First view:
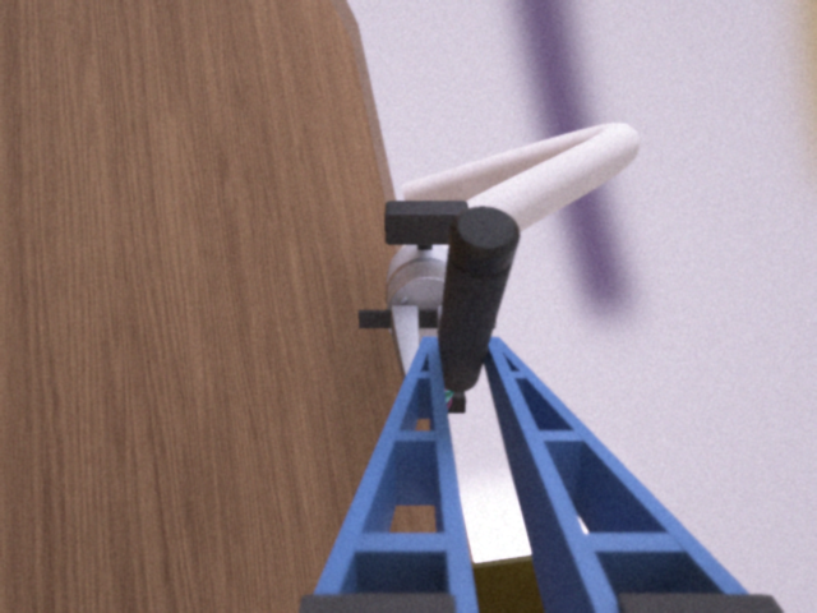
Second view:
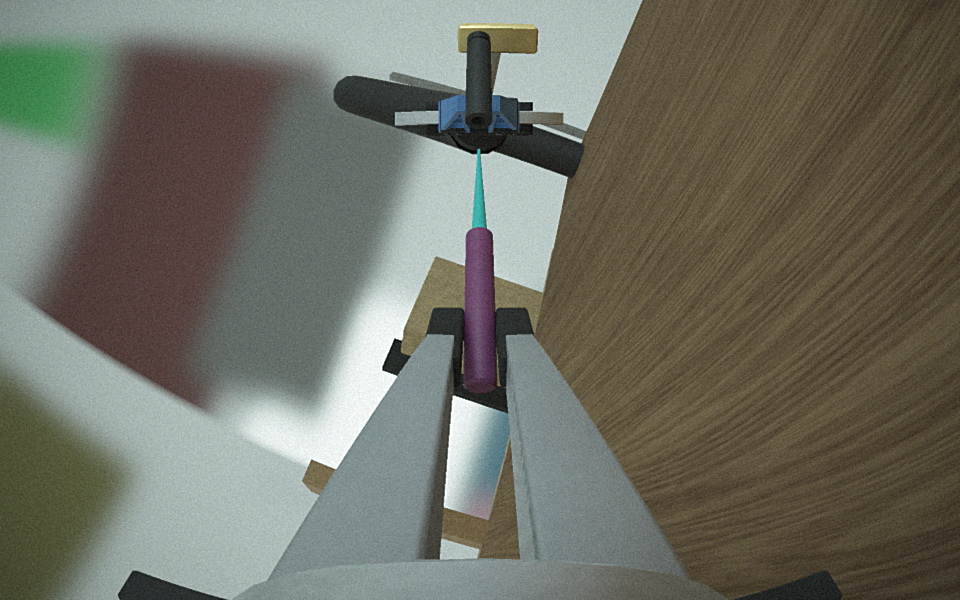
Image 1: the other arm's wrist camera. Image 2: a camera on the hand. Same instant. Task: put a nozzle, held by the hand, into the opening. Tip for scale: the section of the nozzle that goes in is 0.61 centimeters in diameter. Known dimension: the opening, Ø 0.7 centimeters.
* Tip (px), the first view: (452, 392)
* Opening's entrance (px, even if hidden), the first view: (457, 371)
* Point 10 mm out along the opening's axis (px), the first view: (454, 385)
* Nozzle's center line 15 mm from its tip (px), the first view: (448, 394)
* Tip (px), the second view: (478, 149)
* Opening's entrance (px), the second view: (478, 121)
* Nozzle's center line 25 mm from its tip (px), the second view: (479, 184)
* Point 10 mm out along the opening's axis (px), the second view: (478, 137)
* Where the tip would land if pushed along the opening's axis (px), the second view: (478, 119)
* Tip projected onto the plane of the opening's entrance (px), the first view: (456, 367)
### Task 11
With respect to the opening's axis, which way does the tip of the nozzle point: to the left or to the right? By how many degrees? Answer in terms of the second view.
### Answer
0 deg
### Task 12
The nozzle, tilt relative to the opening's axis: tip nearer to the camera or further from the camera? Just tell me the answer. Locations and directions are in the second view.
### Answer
Further
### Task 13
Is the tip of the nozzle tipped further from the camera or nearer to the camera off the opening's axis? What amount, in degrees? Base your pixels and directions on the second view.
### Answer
19 deg further
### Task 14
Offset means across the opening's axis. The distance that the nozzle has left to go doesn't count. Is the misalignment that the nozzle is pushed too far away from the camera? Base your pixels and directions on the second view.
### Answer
No
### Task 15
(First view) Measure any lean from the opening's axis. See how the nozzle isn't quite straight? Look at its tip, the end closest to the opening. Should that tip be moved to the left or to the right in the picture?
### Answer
Left
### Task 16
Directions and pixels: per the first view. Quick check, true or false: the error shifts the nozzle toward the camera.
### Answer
False
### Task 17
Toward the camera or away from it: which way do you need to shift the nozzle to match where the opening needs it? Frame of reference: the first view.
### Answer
Toward
